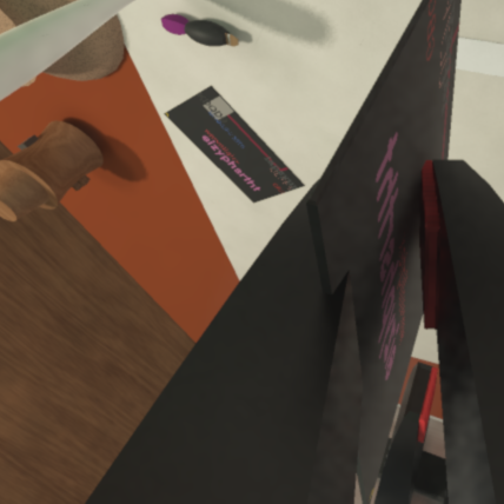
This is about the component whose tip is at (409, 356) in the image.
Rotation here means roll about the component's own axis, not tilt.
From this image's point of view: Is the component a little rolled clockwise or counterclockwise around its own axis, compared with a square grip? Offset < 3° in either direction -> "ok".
Clockwise
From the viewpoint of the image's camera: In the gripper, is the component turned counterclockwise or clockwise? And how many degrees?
17.2° clockwise
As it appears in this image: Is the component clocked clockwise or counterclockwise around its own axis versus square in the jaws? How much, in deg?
17.2° clockwise
